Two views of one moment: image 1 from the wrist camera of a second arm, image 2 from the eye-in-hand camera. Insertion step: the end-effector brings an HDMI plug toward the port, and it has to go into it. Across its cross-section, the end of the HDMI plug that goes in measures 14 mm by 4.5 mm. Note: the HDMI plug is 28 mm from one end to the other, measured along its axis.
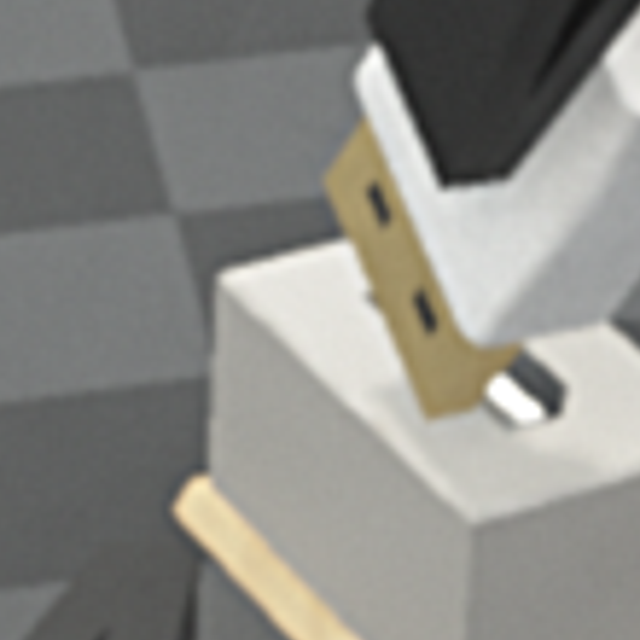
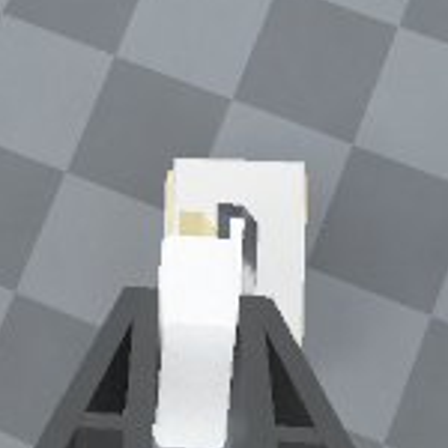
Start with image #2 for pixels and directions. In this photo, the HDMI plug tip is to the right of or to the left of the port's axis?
left

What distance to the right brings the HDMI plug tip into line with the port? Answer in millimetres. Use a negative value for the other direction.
4.9

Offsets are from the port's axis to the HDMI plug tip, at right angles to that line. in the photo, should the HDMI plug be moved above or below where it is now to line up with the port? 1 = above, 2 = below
1

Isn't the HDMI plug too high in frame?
No
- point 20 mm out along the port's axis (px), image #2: (234, 243)
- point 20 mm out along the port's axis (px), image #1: (500, 4)
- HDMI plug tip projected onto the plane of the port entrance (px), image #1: (404, 383)
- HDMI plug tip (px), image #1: (410, 294)
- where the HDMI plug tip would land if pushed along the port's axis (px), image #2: (195, 271)

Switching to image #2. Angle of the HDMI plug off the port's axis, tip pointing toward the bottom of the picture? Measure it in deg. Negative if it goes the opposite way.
-31
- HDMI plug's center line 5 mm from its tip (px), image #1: (447, 243)
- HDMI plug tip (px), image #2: (193, 266)
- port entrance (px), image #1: (474, 350)
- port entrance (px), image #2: (235, 264)
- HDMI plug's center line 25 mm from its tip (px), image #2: (194, 370)

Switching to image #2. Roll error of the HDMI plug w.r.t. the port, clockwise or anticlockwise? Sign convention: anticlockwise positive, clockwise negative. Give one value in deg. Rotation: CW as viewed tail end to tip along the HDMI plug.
-2

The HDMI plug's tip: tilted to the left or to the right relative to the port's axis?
left
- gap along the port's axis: 5.3 mm
